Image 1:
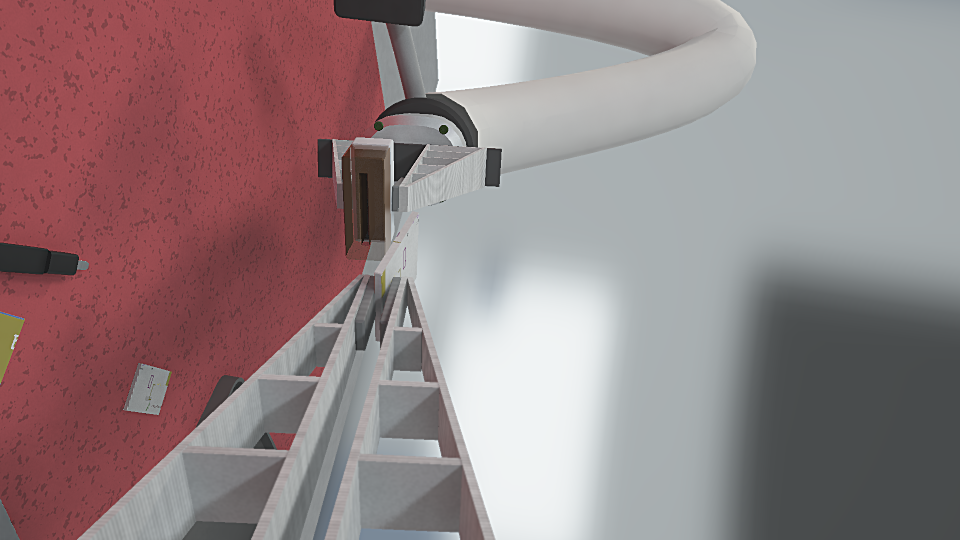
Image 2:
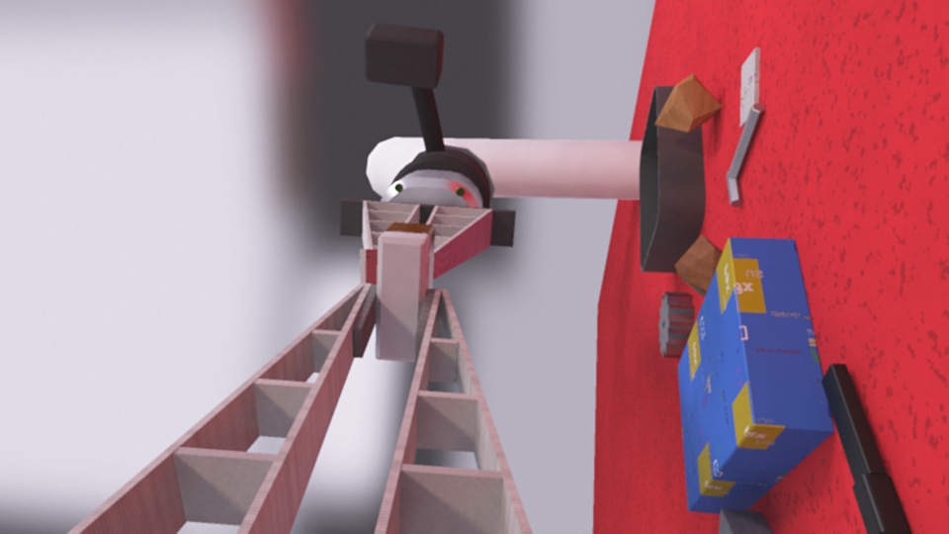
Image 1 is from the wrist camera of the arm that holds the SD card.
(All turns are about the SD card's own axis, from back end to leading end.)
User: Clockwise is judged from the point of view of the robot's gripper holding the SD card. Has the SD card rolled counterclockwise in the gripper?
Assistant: no
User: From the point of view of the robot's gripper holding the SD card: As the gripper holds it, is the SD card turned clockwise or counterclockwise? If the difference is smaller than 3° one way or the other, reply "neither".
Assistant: neither
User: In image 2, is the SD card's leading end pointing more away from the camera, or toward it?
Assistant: toward
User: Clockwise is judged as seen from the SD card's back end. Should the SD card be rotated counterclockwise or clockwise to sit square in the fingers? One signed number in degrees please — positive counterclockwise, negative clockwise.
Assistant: 2
